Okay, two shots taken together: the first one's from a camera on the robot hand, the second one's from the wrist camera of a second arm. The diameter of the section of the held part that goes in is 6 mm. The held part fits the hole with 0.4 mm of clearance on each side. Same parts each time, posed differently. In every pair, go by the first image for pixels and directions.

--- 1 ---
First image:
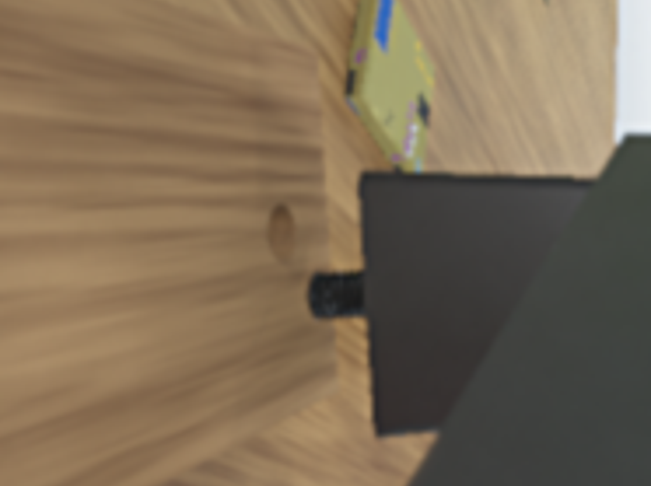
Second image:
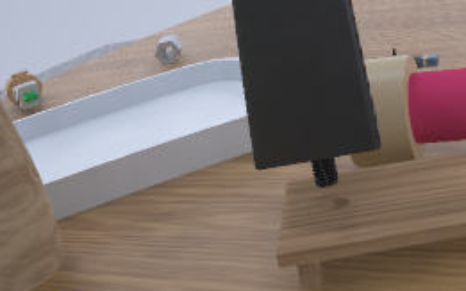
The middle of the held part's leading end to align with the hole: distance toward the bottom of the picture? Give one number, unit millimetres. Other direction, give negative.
-7.4
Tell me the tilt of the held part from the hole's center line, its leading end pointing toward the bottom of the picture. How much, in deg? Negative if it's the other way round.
0
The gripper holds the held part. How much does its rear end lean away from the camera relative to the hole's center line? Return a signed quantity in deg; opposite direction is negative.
0
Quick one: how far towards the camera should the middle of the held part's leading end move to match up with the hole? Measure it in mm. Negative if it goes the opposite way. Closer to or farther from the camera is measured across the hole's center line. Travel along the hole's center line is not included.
2.0
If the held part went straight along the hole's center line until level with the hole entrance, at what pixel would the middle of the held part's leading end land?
[292, 296]

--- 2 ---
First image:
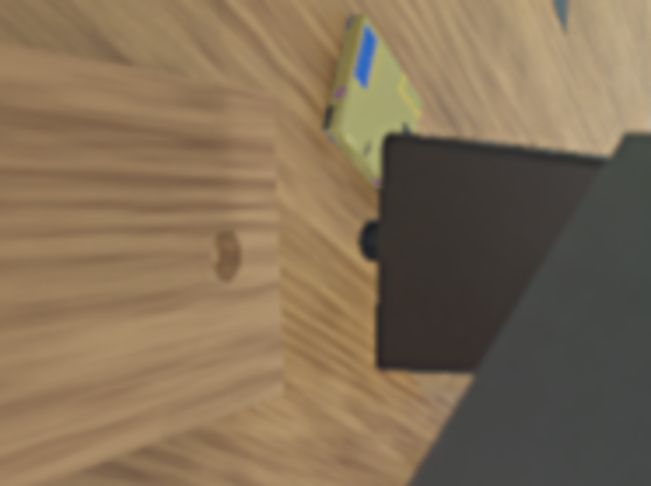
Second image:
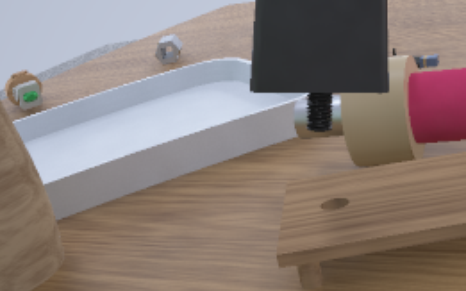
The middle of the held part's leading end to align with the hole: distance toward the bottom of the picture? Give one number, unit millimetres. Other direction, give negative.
2.1
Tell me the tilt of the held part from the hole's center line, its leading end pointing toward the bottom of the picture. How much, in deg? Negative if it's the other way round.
-5
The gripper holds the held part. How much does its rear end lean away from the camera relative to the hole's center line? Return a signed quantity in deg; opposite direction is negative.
-10
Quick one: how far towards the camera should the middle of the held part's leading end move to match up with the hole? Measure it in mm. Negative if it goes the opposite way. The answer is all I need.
0.0
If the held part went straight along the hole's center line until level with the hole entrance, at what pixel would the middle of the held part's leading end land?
[226, 240]

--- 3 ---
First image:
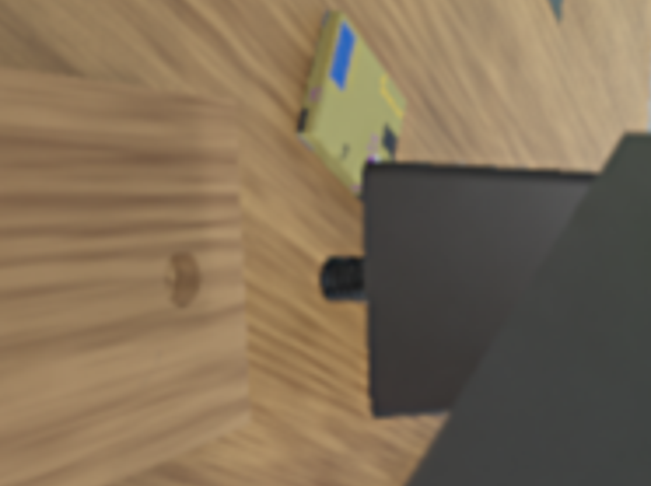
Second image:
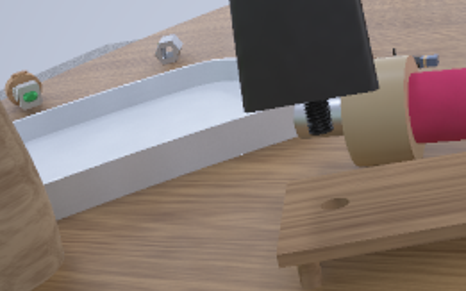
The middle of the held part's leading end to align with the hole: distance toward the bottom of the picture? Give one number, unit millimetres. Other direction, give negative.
0.0
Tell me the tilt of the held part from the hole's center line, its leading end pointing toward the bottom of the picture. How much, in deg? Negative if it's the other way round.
0
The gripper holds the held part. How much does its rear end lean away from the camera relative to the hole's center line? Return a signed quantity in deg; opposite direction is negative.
0
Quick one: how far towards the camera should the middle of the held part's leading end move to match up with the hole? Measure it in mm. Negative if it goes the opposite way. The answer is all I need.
0.0
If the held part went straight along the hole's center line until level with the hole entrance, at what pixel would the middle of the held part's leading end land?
[182, 278]

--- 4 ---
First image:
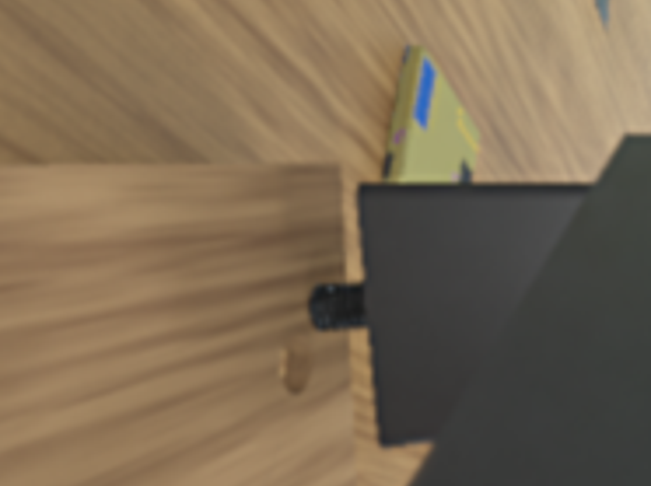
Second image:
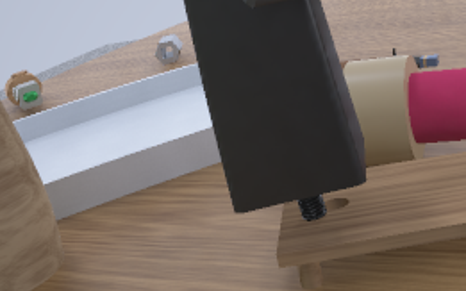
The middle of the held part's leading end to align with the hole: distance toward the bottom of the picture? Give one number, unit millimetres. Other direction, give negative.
6.5
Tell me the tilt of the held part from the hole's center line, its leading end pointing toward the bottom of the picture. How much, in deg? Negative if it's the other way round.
4
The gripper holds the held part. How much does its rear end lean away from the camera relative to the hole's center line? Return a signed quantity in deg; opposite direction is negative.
4
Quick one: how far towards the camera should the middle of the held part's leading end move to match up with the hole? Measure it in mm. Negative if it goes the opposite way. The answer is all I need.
3.5
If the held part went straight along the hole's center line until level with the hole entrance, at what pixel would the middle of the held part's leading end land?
[315, 307]
